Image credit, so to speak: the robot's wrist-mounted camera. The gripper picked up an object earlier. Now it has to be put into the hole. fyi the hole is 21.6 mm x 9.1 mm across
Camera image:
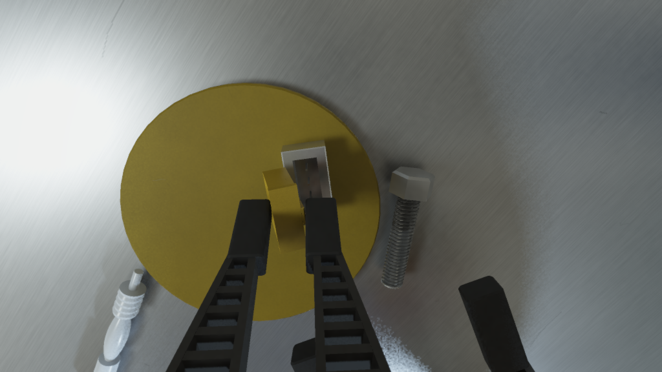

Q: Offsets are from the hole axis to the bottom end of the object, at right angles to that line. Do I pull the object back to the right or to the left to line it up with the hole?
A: right
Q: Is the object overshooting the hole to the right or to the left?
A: left
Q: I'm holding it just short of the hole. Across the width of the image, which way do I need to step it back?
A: To the right.
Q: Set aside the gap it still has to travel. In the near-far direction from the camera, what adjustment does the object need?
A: Move it nearer the camera.
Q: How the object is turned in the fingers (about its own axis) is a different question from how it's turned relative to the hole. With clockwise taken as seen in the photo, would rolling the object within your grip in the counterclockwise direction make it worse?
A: Yes
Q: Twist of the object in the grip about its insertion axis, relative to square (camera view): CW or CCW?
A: CCW
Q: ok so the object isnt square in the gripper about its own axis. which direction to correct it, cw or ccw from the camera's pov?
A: cw
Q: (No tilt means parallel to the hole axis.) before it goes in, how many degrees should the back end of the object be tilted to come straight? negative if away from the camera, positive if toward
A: -3°
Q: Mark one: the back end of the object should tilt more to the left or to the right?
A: left
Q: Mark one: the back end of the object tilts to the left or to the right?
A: right
